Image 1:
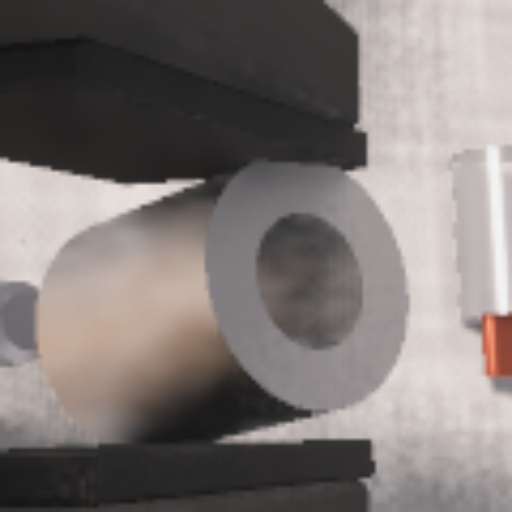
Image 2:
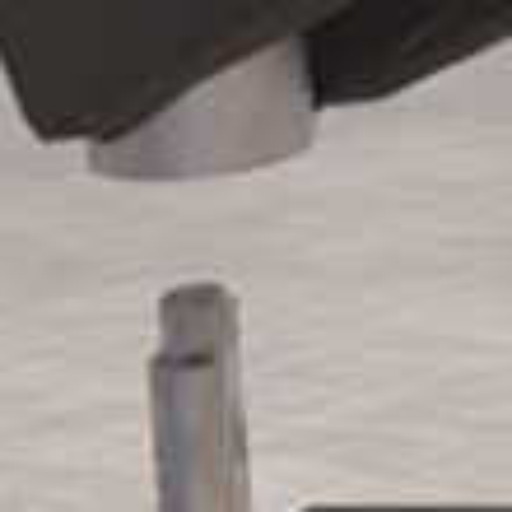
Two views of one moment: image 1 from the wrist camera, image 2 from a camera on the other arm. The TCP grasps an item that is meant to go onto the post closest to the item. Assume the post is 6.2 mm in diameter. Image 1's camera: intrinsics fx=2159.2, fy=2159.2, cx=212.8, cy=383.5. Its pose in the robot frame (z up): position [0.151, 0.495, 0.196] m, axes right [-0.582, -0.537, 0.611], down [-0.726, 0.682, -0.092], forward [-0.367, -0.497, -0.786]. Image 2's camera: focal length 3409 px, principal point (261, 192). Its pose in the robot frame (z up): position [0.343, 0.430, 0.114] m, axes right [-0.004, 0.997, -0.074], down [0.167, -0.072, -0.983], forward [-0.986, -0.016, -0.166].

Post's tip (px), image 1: (26, 320)
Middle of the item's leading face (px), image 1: (133, 337)
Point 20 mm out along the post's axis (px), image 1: (189, 286)
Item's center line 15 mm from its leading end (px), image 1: (270, 293)
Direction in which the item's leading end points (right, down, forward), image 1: [-0.61, 0.17, 0.78]
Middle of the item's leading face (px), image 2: (202, 154)
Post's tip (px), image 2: (188, 348)
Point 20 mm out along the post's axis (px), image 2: (166, 71)
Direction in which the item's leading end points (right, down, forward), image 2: [0.13, 0.97, 0.22]
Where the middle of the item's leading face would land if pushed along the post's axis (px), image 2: (217, 340)
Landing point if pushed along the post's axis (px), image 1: (26, 357)
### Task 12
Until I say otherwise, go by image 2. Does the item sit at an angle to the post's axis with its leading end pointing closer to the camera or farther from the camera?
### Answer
Farther
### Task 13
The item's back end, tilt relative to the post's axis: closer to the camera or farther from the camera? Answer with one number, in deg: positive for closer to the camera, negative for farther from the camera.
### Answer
3
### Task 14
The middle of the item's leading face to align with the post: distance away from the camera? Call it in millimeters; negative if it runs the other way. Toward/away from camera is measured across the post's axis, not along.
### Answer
-2
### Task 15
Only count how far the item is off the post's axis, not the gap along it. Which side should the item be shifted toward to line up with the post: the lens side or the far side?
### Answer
the lens side
